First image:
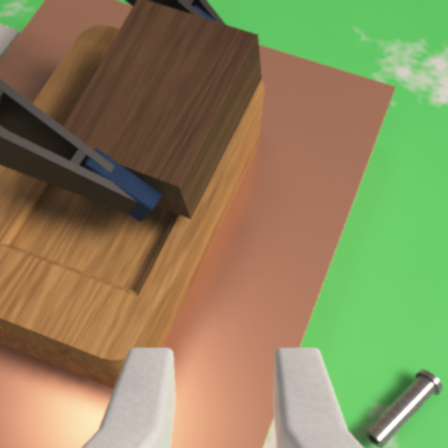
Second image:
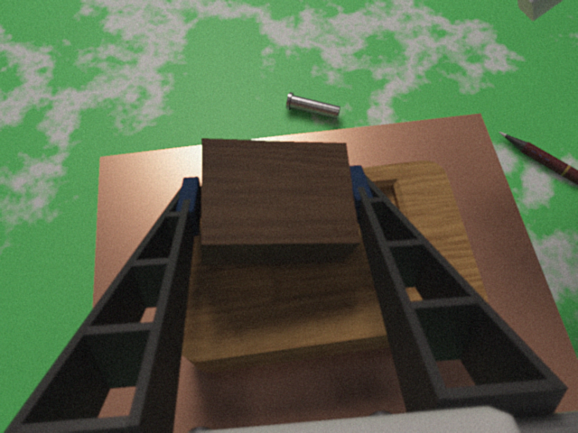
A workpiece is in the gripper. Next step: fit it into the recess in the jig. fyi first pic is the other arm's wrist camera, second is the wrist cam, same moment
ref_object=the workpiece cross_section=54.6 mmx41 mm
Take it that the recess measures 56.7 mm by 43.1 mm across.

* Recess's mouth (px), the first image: (111, 193)
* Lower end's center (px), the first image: (170, 127)
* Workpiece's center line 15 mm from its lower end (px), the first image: (162, 100)
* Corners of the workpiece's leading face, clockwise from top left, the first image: (152, 43), (261, 79), (191, 219), (77, 176)
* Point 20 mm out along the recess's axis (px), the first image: (102, 154)
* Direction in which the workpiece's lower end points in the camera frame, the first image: [0.10, 0.32, 0.94]
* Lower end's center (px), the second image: (271, 214)
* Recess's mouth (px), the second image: (338, 236)
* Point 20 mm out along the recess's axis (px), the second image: (343, 215)
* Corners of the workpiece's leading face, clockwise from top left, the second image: (201, 167), (332, 169), (343, 262), (201, 264)
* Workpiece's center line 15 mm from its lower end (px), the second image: (276, 198)
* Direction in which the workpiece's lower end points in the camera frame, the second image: [-0.18, 0.39, 0.90]
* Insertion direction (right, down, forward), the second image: [0.00, 0.44, 0.90]
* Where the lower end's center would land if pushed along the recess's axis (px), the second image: (272, 222)
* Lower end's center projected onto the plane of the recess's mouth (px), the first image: (171, 142)
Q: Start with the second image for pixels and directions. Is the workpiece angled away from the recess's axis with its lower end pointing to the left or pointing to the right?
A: Left
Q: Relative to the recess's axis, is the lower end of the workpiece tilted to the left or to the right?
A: Left
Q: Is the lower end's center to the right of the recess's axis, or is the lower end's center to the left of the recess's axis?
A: Left
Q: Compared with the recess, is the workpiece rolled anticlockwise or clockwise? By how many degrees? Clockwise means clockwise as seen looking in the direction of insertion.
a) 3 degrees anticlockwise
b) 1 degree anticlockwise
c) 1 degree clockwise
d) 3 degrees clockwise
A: d
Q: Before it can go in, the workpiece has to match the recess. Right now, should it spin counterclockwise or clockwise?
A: counterclockwise
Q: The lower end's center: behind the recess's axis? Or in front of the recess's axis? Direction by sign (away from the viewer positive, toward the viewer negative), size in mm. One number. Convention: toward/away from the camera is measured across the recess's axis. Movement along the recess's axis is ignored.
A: 4.6
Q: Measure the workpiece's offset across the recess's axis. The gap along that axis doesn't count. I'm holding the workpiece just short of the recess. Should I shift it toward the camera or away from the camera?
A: I should shift it toward the camera.
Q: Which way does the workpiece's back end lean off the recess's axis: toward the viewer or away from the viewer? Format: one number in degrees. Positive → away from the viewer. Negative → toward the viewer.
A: -2
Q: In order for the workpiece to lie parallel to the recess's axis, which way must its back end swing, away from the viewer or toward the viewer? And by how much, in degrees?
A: 2 degrees away
